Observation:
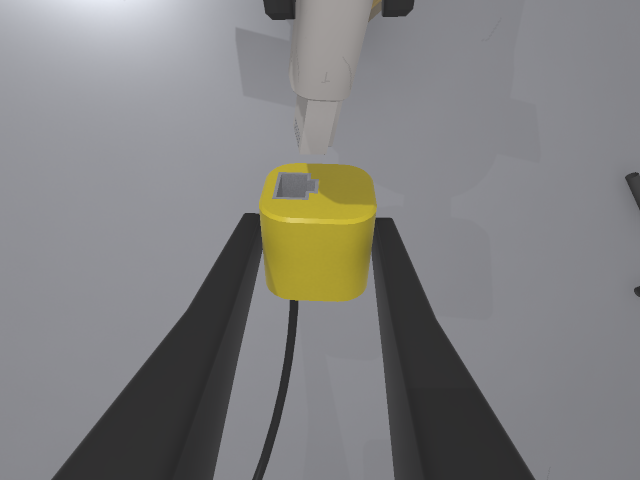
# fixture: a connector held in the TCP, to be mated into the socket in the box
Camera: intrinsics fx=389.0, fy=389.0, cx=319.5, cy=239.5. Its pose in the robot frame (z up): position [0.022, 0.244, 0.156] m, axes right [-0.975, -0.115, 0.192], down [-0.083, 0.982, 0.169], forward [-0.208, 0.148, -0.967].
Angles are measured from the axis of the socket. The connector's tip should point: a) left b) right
b
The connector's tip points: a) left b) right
a
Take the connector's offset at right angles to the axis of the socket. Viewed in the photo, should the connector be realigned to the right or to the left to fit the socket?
Left
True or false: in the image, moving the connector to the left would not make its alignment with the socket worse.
True
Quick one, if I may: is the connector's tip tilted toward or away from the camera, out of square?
Away
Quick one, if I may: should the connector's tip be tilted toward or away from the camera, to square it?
Toward
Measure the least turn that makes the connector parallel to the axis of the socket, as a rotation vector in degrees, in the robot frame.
[14, 5, 5]
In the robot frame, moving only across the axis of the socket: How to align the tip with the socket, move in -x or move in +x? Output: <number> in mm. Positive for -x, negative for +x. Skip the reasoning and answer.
-4.5
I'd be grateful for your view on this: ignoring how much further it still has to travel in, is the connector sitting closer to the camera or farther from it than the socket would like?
farther
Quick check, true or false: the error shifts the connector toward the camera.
False
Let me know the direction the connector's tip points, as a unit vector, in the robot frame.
[-0.05, 0.74, -0.67]
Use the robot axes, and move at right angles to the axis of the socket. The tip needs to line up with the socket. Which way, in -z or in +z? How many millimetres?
2.5 mm +z
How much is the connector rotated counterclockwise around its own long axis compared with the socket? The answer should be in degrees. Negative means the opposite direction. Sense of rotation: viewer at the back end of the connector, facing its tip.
13
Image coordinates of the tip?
[309, 140]
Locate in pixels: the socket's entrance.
[292, 185]
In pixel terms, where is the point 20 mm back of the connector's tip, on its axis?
[322, 62]
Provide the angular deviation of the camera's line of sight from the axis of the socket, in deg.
61
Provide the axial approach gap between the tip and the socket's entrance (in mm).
10.9
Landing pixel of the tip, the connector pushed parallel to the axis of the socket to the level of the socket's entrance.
[308, 178]
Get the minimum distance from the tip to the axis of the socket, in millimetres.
5.6
